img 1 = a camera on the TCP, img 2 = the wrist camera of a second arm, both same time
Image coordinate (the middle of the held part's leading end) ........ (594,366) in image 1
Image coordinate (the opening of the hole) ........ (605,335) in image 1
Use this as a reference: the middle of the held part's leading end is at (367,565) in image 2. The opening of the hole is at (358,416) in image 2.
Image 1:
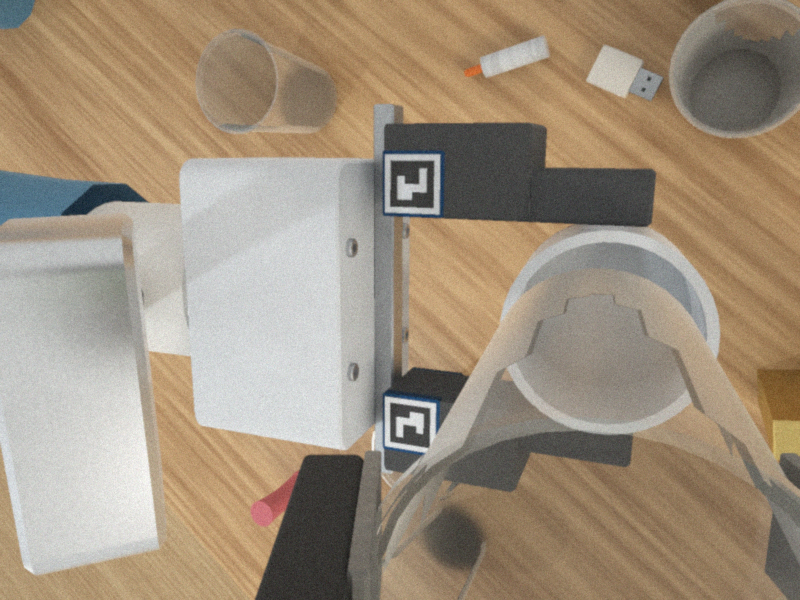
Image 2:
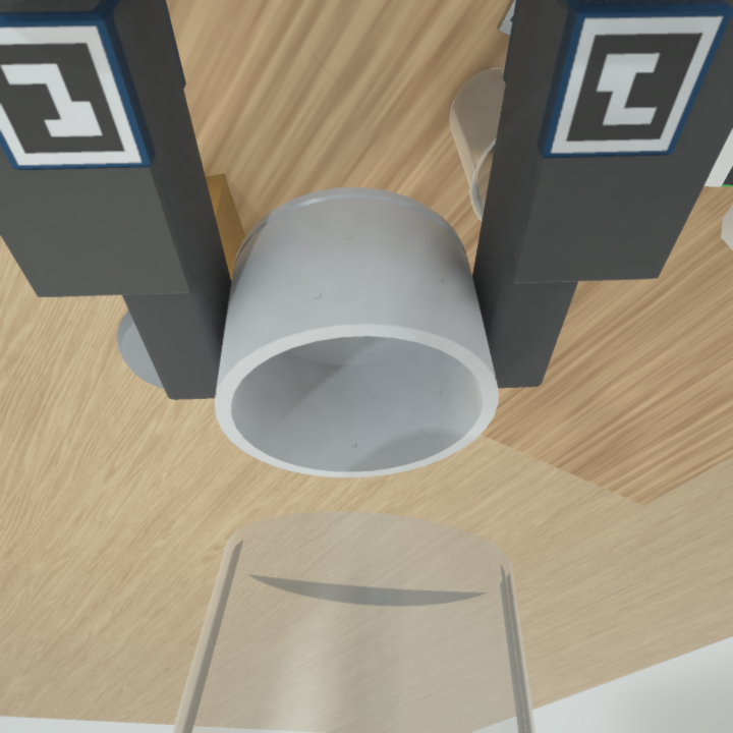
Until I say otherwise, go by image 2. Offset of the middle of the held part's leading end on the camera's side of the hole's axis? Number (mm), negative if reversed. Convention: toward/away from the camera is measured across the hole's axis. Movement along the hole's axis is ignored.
2.3
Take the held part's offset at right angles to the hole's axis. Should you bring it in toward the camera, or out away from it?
Out away from it
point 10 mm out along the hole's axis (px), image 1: (605,347)
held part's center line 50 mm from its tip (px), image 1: (593,524)
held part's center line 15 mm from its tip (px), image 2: (359,684)
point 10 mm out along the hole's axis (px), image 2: (360,468)
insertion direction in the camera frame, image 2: [-0.05, -0.80, 0.60]
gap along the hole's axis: 26.5 mm
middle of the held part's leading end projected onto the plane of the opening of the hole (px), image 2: (360,409)
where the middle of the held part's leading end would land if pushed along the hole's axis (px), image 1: (595,333)
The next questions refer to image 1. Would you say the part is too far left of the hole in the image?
Yes
